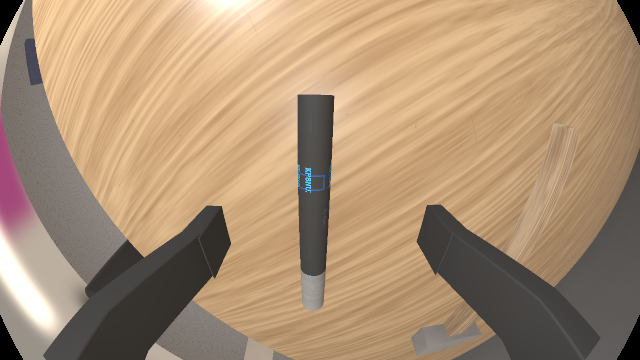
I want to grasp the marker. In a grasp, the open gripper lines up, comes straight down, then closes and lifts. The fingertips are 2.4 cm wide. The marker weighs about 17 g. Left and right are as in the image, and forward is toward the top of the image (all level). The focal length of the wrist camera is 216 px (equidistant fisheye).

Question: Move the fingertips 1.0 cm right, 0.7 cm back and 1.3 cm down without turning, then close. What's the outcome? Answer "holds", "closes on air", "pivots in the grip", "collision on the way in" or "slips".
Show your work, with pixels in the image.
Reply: Open fingertips: [251, 223] and [424, 220]
Their height above the table: 0.5 cm
Way in: clear.
The fingers overlap it by 1.1 cm from their tips.
Width at the pads: 1.5 cm
Once gripped, the pads press on it head-on.
Weight: about 17 g
Center of mass: [313, 229], 0.1 cm horizontally from the middle of where it's gripped
The pads can hold that.
Answer: holds

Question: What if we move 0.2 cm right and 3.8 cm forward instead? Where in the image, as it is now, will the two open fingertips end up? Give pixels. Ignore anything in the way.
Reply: [216, 156] and [439, 157]

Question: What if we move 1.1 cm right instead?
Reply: [246, 226] and [438, 222]

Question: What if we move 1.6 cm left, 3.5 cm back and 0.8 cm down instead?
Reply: [221, 260] and [380, 262]

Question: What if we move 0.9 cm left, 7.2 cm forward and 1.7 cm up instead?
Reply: [163, 84] and [449, 80]
